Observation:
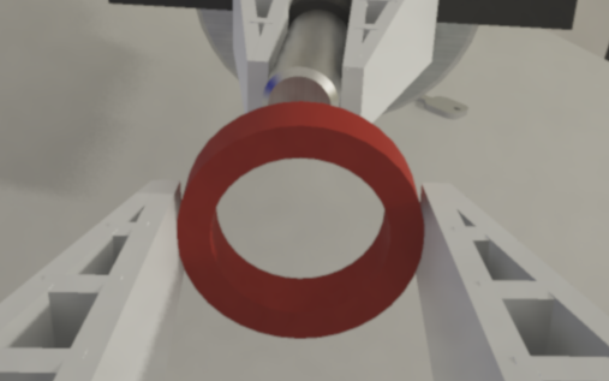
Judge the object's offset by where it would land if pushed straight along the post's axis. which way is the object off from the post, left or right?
right
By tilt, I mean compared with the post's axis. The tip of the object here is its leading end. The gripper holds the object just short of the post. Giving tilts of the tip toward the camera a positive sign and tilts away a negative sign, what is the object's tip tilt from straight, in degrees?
-2°
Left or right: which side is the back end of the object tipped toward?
Right
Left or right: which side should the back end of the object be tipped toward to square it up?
Left
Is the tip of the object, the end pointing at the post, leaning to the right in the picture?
No
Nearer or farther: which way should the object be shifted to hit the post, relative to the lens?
Nearer
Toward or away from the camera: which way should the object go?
Toward the camera
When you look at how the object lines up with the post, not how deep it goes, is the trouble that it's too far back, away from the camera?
Yes
